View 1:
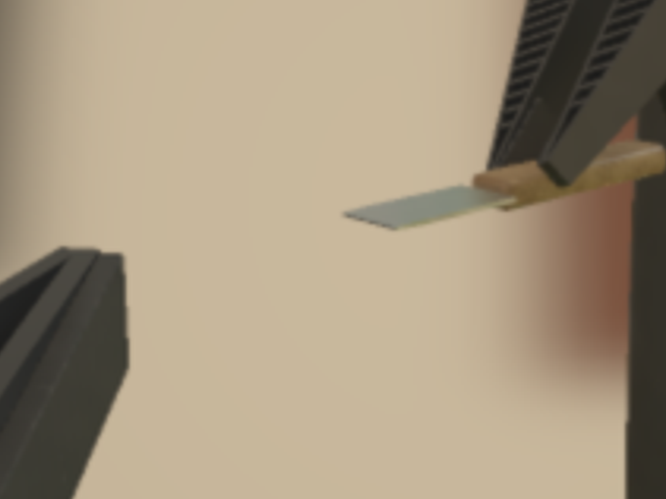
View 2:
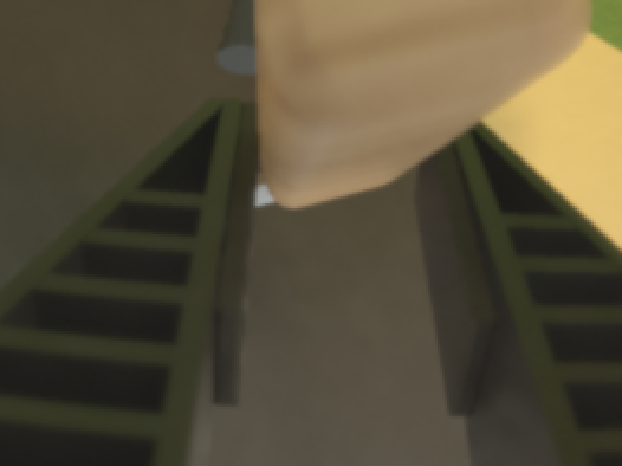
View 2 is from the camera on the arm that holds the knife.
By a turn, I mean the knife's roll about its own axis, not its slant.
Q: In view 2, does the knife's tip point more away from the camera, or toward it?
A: away

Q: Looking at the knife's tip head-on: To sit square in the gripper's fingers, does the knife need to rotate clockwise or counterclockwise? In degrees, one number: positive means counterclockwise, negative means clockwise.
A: 19

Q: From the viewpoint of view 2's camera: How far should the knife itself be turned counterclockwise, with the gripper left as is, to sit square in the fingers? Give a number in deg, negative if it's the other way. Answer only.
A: -19
